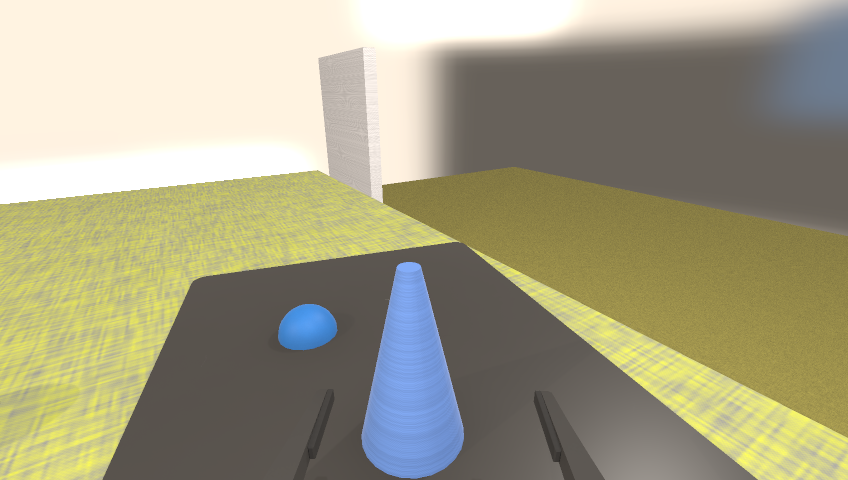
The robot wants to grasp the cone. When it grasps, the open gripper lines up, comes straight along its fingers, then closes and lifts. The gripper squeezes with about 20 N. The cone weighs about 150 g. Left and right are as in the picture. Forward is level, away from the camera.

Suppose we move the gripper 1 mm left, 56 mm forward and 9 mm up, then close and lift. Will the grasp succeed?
No
